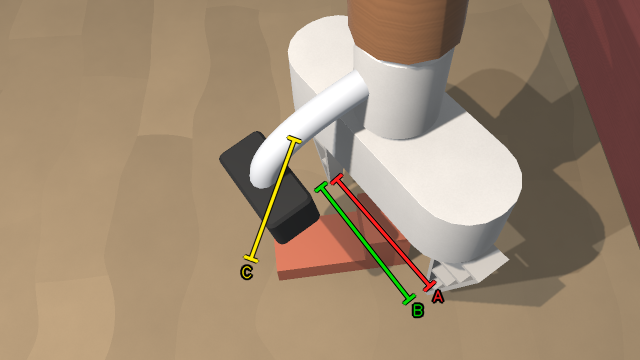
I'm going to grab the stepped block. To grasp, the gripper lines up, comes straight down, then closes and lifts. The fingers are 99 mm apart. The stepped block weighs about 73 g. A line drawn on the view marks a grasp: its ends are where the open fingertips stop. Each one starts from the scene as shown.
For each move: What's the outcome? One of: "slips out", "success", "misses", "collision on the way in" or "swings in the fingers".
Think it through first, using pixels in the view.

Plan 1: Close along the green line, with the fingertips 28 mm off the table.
Open fingertips: [321, 186] and [409, 299]
Way in: clear.
The fingers overlap it by 13 mm from their tips.
They meet a corner or a slope.
That's too steep for friction to hold.
Answer: slips out

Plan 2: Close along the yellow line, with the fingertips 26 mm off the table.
Open fingertips: [250, 258] and [294, 139]
Way in: clear.
Between the pads: nothing. They close 9 mm short of it.
Answer: misses
